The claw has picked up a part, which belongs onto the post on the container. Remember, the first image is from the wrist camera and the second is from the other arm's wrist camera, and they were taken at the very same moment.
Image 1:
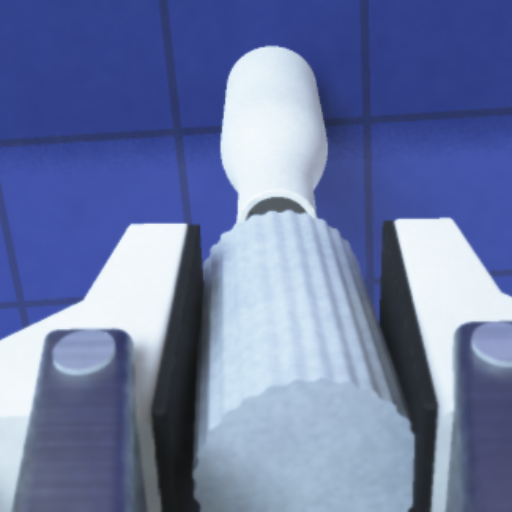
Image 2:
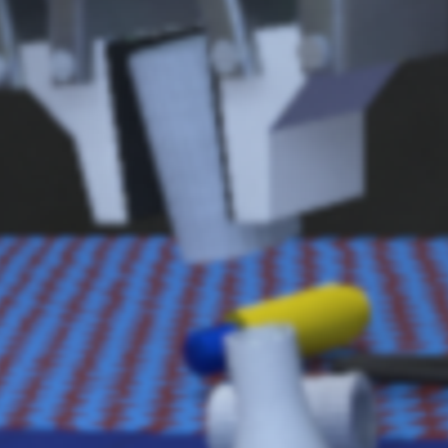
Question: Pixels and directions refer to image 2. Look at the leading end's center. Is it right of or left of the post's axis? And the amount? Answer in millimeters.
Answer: left, 0.3 mm

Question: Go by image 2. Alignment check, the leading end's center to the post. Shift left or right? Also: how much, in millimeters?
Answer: right, 0.3 mm

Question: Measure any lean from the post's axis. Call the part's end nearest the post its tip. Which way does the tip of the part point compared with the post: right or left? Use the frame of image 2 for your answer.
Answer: Right
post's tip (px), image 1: (277, 226)
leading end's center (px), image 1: (280, 283)
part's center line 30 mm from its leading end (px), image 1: (308, 470)
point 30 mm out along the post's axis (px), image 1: (283, 380)
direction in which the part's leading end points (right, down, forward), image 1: [-0.08, -0.30, 0.95]
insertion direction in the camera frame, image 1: [-0.03, -0.37, 0.93]
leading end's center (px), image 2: (242, 244)
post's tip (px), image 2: (259, 333)
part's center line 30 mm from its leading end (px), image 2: (191, 48)
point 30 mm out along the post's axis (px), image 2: (225, 137)
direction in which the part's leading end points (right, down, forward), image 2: [0.21, 0.95, 0.21]
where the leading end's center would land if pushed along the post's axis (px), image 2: (257, 333)
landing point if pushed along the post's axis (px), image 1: (278, 224)
